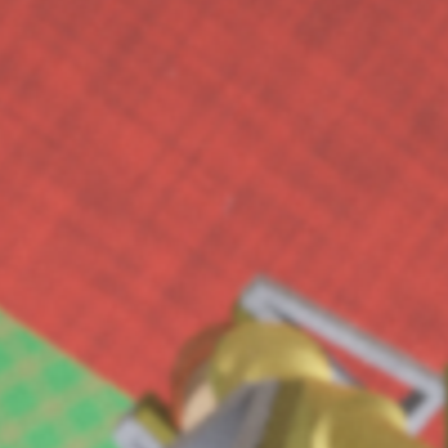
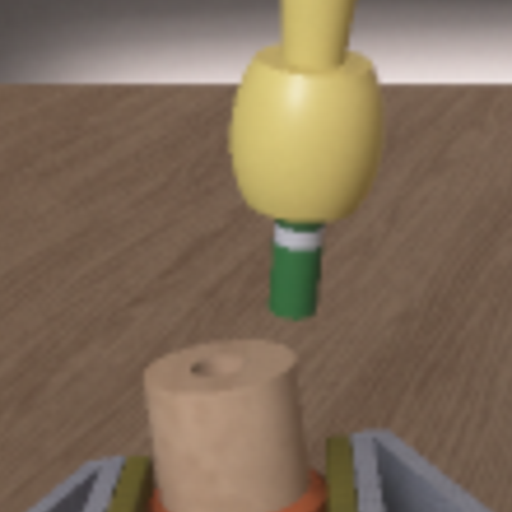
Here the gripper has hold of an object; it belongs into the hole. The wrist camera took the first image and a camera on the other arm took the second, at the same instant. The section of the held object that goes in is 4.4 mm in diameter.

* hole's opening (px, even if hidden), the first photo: [236, 426]
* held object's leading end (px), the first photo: [230, 352]
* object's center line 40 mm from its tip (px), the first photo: [338, 426]
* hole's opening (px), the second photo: [219, 365]
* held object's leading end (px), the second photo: [292, 310]
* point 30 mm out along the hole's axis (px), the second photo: [171, 13]
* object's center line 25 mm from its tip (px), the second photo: [315, 35]
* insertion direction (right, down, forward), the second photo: [0.12, 0.96, 0.25]
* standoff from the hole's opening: 1.9 mm
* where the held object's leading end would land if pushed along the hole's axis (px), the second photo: [294, 330]
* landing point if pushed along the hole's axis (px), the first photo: [229, 349]
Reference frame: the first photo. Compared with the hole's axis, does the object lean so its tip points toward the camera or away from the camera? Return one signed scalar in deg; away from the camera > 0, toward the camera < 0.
1
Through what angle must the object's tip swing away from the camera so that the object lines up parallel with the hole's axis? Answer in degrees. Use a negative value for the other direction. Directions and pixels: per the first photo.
-1
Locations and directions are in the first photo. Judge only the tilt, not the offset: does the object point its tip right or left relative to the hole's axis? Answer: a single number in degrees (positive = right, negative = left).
-13
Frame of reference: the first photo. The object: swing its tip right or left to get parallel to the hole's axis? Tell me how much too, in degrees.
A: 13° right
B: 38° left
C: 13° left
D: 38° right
A
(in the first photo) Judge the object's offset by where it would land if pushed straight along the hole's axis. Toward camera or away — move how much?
9.8 mm away from the camera.
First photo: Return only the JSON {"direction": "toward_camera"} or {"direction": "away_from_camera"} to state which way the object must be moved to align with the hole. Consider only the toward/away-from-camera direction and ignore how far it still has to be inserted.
{"direction": "away_from_camera"}
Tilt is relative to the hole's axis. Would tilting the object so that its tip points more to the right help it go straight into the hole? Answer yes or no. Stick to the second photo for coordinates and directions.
yes
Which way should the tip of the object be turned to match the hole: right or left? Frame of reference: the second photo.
Right
